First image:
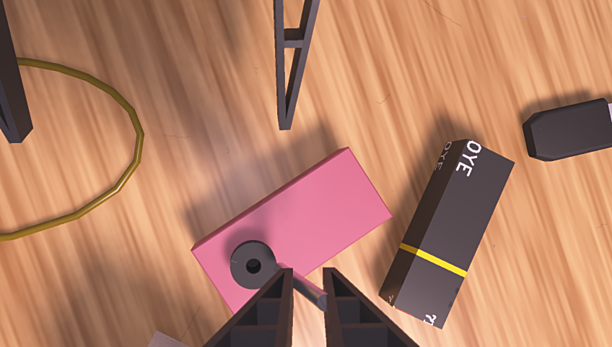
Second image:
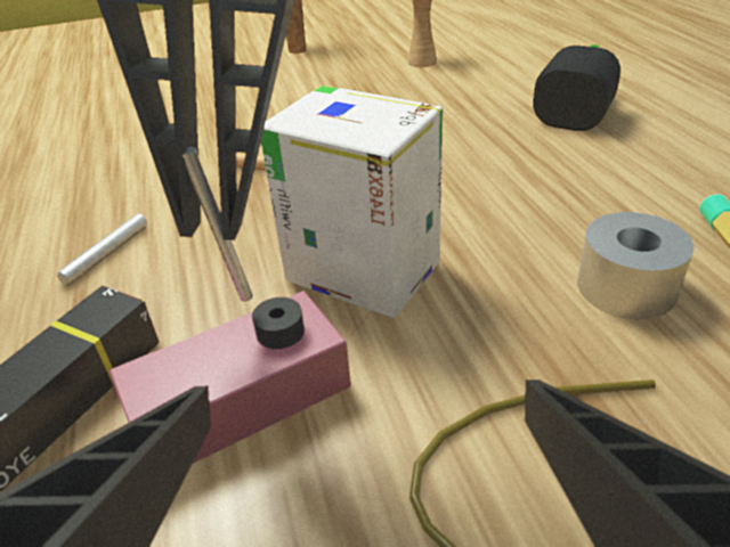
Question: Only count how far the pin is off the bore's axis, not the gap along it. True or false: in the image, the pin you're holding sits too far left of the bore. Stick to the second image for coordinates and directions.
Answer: True
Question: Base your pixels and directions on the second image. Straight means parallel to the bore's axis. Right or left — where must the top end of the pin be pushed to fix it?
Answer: It must be pushed to the right.
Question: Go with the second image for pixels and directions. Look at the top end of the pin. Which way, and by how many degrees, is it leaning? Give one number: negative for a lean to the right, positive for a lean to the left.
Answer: +7°
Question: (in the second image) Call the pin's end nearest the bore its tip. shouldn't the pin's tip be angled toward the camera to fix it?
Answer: no
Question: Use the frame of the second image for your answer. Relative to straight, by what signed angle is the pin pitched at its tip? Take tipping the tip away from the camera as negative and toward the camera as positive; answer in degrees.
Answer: +2°
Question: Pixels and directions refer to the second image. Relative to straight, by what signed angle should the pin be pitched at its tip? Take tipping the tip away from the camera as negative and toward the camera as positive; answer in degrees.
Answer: -2°
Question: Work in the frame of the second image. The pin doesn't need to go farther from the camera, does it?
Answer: No, it doesn't.
